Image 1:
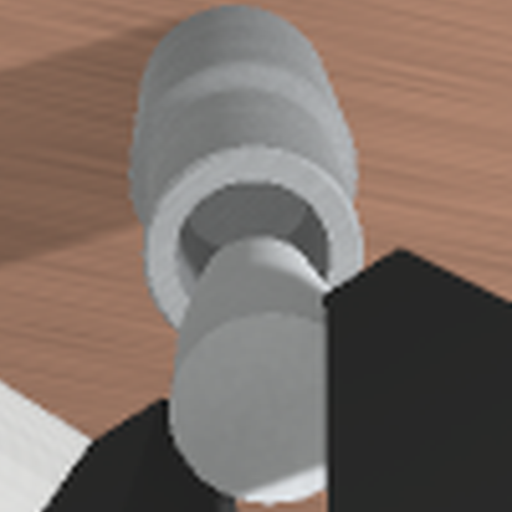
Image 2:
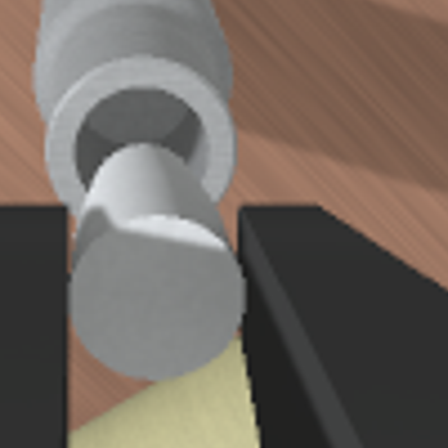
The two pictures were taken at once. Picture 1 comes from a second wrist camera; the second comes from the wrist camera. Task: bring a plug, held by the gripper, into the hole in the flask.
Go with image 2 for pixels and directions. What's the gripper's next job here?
It's lined up and straight, so slide it straight in.
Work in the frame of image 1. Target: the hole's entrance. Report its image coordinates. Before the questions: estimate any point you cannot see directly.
(252, 257)
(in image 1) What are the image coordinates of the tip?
(258, 295)
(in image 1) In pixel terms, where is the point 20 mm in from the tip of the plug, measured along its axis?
(269, 395)
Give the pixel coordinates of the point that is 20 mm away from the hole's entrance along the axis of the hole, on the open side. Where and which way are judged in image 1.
(262, 341)
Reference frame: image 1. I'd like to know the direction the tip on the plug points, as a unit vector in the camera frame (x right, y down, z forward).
[0.00, -0.35, 0.94]
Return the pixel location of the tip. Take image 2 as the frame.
(144, 194)
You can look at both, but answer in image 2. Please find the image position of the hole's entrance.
(141, 152)
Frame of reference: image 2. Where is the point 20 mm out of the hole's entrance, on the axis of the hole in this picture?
(150, 229)
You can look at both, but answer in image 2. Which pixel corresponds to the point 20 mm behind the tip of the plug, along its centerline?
(155, 286)
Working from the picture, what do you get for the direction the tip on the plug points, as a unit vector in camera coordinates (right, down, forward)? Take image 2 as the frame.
[0.00, -0.35, 0.94]
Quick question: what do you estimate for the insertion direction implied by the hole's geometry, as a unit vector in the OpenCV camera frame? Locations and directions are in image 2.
[0.00, -0.35, 0.93]
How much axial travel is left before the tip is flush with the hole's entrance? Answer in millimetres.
10.9 mm
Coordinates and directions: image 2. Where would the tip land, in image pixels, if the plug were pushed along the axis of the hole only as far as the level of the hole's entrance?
(139, 155)
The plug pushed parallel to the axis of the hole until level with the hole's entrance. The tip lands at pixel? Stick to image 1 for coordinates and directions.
(252, 253)
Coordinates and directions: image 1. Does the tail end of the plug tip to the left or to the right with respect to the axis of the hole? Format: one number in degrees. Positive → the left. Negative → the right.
0
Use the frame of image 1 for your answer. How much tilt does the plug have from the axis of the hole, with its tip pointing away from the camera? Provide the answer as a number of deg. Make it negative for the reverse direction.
0
